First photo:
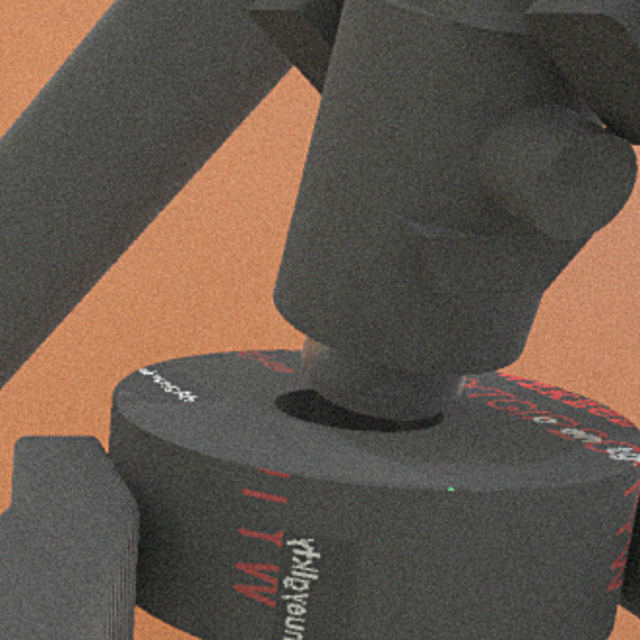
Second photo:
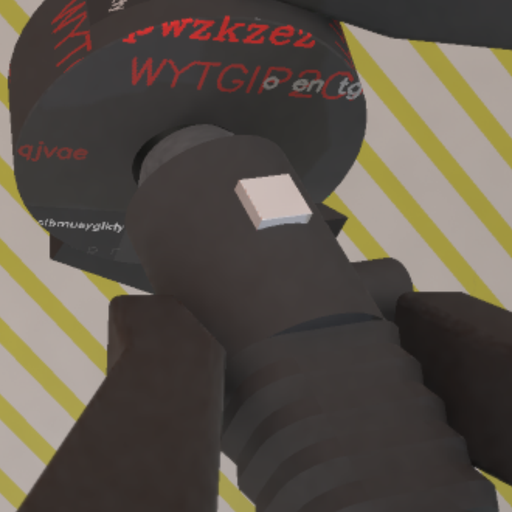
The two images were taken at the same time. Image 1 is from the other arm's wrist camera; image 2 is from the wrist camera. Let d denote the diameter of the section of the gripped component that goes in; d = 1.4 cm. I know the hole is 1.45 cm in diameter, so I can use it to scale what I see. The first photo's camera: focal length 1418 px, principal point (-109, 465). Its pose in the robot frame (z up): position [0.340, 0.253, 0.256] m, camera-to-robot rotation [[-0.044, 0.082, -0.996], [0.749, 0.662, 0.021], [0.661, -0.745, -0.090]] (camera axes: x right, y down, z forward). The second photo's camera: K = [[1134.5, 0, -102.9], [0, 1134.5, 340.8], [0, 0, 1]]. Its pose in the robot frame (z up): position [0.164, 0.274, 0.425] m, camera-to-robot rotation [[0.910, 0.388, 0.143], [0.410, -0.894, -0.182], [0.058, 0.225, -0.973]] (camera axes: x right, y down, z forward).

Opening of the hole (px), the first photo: (357, 409)
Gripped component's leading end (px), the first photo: (375, 387)
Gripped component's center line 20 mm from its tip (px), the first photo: (438, 173)
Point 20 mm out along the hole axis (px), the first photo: (384, 181)
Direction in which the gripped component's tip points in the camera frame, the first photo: [-0.09, 0.85, 0.52]
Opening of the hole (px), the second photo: (187, 163)
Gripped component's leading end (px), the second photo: (185, 159)
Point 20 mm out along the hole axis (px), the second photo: (210, 281)
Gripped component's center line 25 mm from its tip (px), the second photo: (265, 309)
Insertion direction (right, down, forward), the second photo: [0.01, -0.81, 0.58]
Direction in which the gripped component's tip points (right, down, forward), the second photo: [-0.23, -0.79, 0.56]
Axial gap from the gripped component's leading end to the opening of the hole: 2 mm
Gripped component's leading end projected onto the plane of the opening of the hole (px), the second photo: (183, 150)
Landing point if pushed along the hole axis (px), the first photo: (373, 404)
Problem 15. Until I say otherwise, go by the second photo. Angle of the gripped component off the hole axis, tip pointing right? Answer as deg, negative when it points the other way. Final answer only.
-13
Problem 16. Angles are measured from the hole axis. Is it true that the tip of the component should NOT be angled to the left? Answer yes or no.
yes
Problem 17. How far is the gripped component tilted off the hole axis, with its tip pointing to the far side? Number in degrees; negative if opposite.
-5
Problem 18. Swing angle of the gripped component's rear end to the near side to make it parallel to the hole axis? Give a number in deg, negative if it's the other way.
5
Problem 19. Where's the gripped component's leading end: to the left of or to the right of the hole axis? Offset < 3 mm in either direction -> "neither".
neither
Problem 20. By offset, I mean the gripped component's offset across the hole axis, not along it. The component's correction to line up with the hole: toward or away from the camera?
Away
